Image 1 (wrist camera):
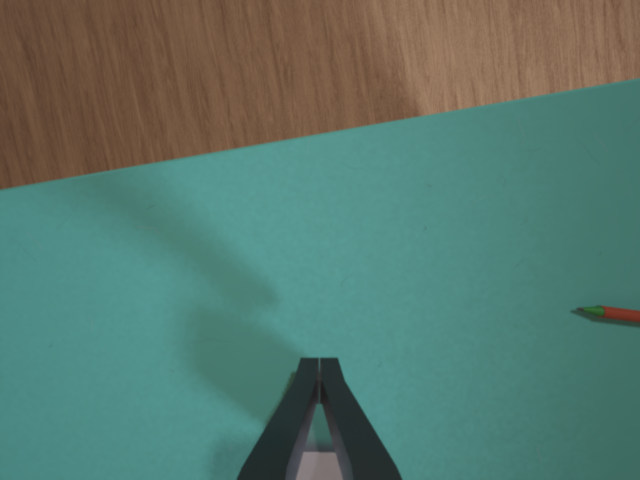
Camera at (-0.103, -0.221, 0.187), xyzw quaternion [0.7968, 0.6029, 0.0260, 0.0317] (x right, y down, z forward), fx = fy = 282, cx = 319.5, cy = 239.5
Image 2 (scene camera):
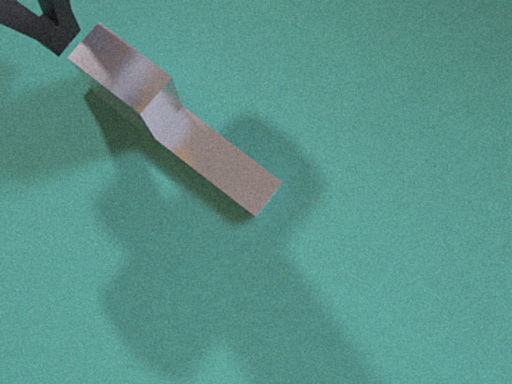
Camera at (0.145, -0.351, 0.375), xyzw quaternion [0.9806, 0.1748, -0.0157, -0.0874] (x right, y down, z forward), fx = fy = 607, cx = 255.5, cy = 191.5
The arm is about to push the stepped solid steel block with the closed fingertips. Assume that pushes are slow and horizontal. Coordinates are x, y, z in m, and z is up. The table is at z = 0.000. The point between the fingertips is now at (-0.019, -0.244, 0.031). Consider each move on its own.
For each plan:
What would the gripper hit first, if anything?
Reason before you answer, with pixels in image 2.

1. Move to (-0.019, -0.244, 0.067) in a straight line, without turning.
Path of the gripper's tip: (61, 37) to (41, 9)
Height above the table: 0.031 m to 0.067 m
Nothing is in the way.
Answer: Nothing

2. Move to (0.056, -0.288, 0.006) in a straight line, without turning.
Path of the gripper's tip: (61, 37) to (157, 156)
Height above the table: 0.031 m to 0.006 m
After 0.021 m, a finger hits the stepped solid steel block at (67, 58).
Answer: The stepped solid steel block

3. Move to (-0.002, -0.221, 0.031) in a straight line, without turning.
Path of the gripper's tip: (61, 37) to (103, 13)
Height above the table: 0.031 m to 0.031 m
Nothing is in the way.
Answer: Nothing
